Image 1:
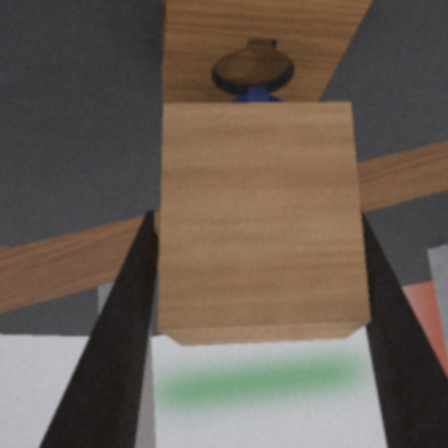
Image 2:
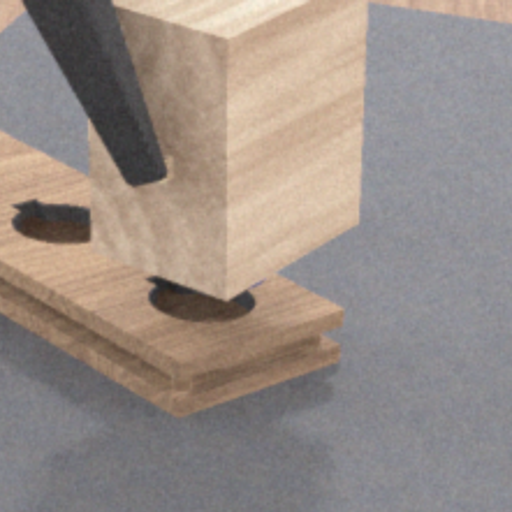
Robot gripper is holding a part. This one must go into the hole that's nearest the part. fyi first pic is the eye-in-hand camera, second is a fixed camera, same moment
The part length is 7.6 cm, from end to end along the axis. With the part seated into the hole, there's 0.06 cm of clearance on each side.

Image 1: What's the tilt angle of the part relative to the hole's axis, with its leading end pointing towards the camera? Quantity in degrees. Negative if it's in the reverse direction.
-1
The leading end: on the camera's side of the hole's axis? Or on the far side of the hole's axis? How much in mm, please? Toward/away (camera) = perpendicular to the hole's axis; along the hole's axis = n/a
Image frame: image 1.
far side, 7.1 mm
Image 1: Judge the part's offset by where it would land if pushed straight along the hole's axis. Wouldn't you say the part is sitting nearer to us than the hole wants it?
No
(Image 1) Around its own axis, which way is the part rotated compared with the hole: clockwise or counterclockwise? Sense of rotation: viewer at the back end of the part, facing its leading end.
counterclockwise
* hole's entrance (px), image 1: (253, 74)
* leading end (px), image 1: (257, 110)
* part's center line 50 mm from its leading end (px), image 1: (262, 251)
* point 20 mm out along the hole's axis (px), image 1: (259, 128)
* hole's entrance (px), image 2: (201, 299)
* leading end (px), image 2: (227, 273)
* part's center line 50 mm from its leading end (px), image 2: (228, 88)
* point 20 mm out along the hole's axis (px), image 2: (206, 227)
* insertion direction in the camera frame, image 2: [-0.08, 0.85, 0.51]
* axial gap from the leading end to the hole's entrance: 9.3 mm
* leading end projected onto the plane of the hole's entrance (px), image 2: (224, 307)
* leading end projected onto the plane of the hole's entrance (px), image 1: (254, 86)
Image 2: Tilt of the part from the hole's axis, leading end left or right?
right
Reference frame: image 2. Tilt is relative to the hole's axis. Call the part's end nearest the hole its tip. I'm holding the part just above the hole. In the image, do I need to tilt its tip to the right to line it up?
No
